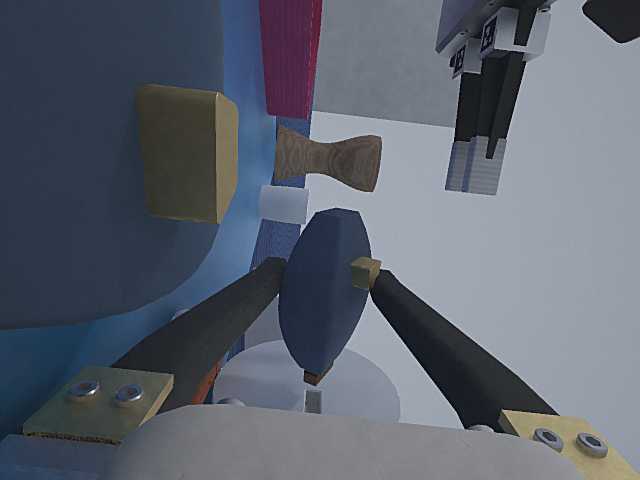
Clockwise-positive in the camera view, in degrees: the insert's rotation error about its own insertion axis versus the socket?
25°

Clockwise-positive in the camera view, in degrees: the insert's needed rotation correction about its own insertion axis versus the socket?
-25°

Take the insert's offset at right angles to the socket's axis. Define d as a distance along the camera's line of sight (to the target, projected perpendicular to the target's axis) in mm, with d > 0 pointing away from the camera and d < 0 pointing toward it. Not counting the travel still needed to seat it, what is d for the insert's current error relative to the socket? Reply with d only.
1.5

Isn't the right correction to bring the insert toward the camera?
Yes

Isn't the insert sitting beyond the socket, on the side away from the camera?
Yes

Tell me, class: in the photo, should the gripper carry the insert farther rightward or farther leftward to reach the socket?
It should carry it farther leftward.

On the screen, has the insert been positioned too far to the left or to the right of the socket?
It has been positioned too far to the right.

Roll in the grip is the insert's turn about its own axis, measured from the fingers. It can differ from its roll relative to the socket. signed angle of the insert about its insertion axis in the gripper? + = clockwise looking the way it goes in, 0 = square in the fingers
+25°
